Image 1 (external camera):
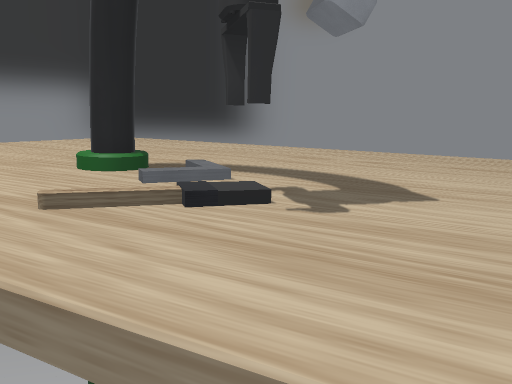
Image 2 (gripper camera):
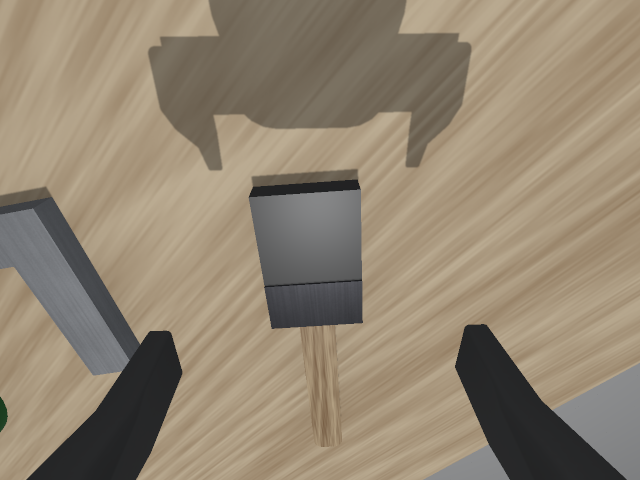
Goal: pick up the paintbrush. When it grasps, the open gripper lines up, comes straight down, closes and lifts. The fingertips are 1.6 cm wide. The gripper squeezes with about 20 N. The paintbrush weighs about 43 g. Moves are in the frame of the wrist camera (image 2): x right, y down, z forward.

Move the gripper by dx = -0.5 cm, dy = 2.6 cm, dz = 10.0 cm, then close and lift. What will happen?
It's held firmly, and lifts cleanly.

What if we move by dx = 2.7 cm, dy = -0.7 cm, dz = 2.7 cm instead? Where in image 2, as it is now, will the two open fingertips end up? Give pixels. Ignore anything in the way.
[289, 308] and [508, 304]

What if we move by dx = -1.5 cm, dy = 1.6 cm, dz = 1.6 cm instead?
[149, 390] and [392, 384]
